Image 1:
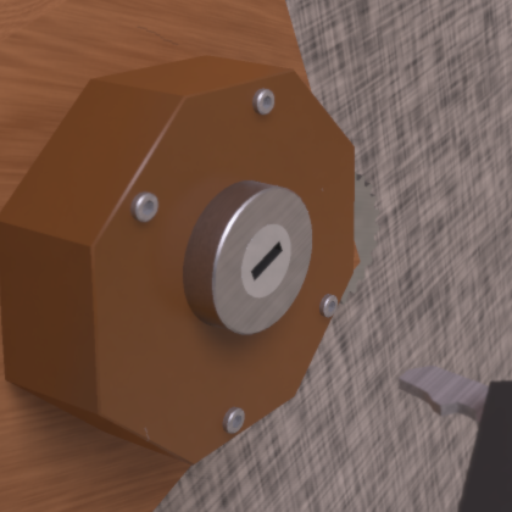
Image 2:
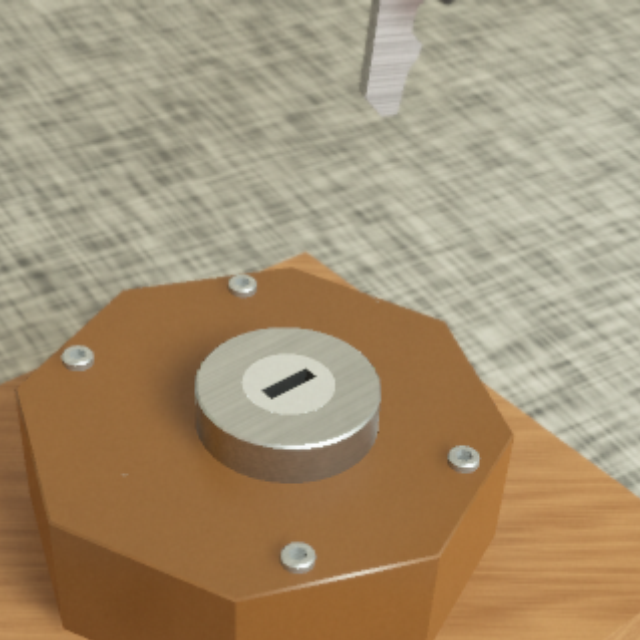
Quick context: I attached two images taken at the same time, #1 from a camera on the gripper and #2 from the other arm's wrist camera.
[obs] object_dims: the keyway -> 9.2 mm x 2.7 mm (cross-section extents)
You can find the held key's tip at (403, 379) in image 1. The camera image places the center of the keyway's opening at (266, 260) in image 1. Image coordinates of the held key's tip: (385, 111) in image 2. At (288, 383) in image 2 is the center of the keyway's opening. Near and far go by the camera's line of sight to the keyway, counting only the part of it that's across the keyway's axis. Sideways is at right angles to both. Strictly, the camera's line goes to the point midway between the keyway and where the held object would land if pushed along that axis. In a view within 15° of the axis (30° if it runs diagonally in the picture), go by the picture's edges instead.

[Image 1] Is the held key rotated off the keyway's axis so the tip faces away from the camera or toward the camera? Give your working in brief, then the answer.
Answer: If it were straight, the held key would be seen about 62° from end-on
It's seen about 58° from end-on
Its back end leans 62 - 58 = 4° toward the camera, so its tip points away from the camera
So: Away
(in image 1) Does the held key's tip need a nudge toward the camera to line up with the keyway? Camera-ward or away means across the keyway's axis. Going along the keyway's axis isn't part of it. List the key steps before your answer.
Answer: Image 1: tip at (403, 379), keyway at (266, 260)
Image 2: tip at (385, 111), keyway at (288, 383)
Let g be the gap along the axis, d the offset away from image 1's camera, and s the offset downward in image 1
s ≈ 13.6 mm
In image 1 it looks 27.6 mm out along the axis: 0.8 g + 0.6 d - 0.02 s = 27.6
In image 2 it looks 12.3 mm across the axis (right is positive): -0.98 d + 0.2 s = 12.3
Solving: g = 42.2 mm, d = -9.8 mm
So: No
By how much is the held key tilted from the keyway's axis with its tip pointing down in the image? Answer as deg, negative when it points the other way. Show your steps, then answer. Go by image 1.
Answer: Tip at (403, 379)
10 mm back along its center line: (452, 397)
If it were straight, that would be at (454, 394)
The difference has a component of 3.8 px down in the image
At about 6.35 px/mm, that's 3.8 / 6.35 = 0.6 mm
Its back end leans asin(0.6 / 10) = 3° that way, so its tip points up in the image
So: -3
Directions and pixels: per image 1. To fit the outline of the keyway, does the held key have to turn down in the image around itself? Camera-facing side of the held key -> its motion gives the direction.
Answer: Yes
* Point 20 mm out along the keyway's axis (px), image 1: (349, 282)
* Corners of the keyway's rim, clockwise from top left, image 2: (260, 390), (305, 368), (316, 376), (271, 399)
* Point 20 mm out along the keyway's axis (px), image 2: (292, 280)
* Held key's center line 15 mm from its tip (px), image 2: (401, 10)
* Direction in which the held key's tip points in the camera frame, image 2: [-0.17, 0.74, 0.65]
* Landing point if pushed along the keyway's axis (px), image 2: (365, 342)
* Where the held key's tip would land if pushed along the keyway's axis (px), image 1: (212, 321)
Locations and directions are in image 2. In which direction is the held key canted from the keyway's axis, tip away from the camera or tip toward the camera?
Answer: Toward
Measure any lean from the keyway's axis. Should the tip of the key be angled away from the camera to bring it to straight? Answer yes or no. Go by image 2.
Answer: yes
